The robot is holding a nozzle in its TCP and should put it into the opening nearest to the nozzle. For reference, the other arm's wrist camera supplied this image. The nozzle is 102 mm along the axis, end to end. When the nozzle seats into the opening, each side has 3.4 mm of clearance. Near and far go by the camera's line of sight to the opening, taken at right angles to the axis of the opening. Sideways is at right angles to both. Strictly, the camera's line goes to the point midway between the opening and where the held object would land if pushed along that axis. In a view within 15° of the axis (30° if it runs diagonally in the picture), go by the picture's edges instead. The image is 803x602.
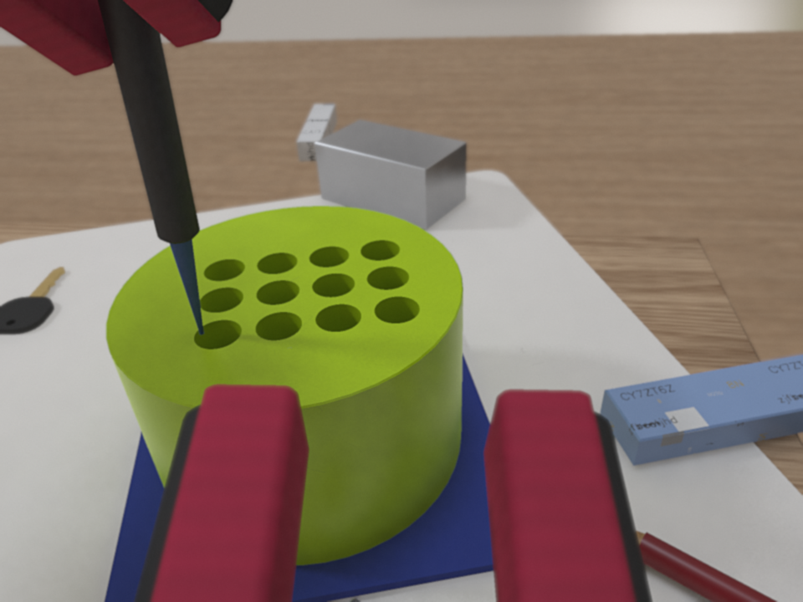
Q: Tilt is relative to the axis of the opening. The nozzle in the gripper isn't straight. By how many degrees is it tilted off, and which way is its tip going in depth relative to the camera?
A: 3°, tip away from the camera
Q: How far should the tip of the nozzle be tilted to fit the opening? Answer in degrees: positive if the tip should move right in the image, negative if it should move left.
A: +2°
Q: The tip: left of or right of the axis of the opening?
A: left
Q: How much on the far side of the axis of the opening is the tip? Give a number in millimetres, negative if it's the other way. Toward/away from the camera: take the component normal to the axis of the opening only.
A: 2.0
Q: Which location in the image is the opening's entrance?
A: (217, 334)
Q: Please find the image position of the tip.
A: (201, 333)
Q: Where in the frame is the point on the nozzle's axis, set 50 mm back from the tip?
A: (160, 151)
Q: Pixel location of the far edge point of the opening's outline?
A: (214, 321)
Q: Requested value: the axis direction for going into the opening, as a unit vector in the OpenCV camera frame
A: [0.05, 0.81, 0.58]
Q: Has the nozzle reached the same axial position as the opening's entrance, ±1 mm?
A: yes
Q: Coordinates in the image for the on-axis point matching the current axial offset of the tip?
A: (217, 333)
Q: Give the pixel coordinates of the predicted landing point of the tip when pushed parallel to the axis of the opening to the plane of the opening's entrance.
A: (201, 333)
